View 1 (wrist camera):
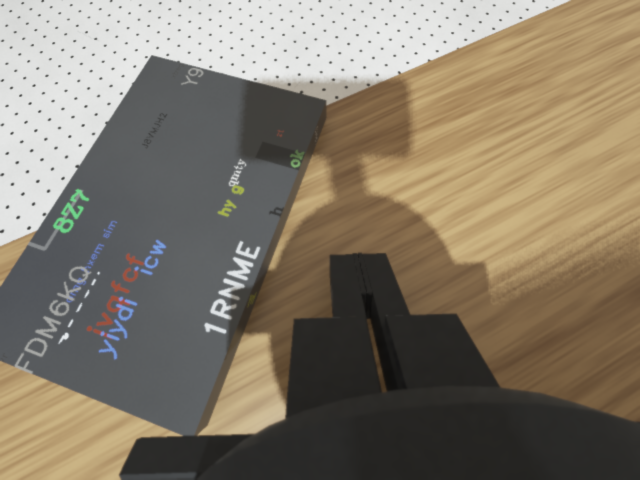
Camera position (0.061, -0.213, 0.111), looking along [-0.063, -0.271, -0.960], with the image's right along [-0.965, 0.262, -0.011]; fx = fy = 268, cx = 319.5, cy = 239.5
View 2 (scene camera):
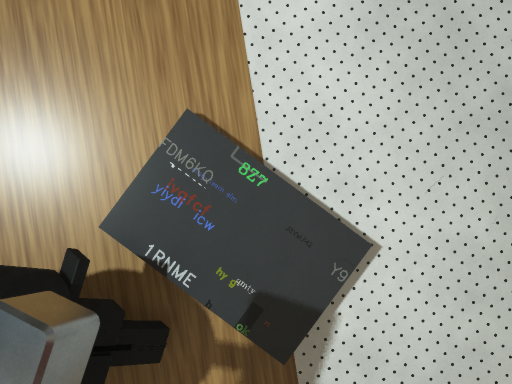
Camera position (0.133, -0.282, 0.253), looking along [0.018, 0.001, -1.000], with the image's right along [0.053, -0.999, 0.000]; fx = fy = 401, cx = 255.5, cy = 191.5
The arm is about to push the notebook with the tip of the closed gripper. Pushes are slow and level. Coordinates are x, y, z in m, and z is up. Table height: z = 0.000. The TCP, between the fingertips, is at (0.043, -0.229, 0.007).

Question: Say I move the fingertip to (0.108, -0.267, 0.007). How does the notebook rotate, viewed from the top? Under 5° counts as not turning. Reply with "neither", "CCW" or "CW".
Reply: neither

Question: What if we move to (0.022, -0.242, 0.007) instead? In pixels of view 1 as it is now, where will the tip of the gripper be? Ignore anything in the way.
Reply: (395, 221)
